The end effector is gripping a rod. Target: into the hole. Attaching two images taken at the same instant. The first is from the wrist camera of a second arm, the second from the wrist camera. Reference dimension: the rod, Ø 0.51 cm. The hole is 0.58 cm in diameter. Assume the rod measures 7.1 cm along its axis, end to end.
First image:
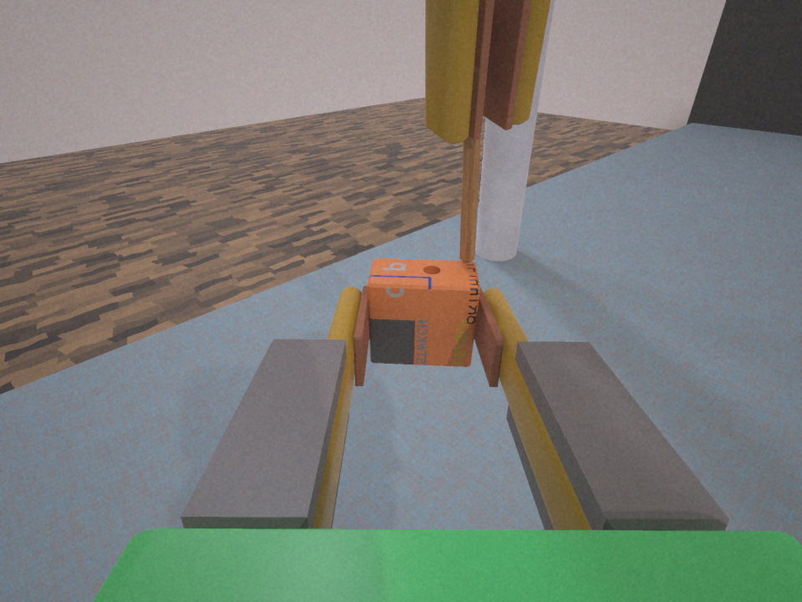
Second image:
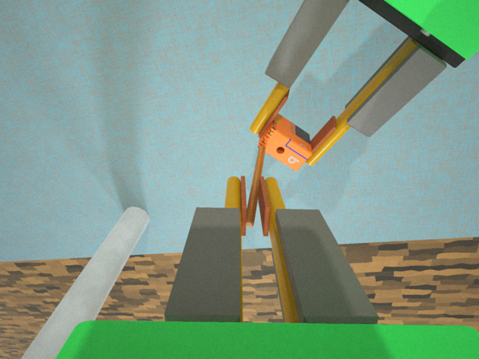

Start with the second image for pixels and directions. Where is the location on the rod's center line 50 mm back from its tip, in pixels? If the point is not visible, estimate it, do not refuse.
(253, 196)

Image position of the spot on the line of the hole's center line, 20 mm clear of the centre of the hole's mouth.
(279, 164)

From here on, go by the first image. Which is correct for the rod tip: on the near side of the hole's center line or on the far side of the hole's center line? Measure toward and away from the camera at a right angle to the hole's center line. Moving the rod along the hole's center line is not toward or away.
Far side

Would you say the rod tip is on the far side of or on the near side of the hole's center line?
Far side

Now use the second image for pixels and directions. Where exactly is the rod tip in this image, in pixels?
(262, 147)

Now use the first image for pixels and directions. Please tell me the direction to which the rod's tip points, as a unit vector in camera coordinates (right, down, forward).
[0.03, 0.88, 0.47]

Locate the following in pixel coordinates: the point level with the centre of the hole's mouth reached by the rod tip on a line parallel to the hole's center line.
(466, 263)

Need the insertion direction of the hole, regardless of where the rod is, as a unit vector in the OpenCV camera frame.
[-0.01, 0.84, 0.54]

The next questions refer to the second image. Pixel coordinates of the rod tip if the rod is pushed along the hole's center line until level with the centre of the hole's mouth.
(262, 147)

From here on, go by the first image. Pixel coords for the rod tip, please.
(467, 260)

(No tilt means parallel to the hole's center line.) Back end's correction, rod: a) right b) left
a

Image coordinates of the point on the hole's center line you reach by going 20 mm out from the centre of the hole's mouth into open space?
(434, 212)

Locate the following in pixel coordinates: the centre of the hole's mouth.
(431, 269)

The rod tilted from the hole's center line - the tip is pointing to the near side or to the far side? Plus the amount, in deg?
Near side, 4°

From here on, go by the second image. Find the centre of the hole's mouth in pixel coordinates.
(280, 150)

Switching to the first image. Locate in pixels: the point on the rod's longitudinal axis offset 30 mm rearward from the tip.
(470, 169)
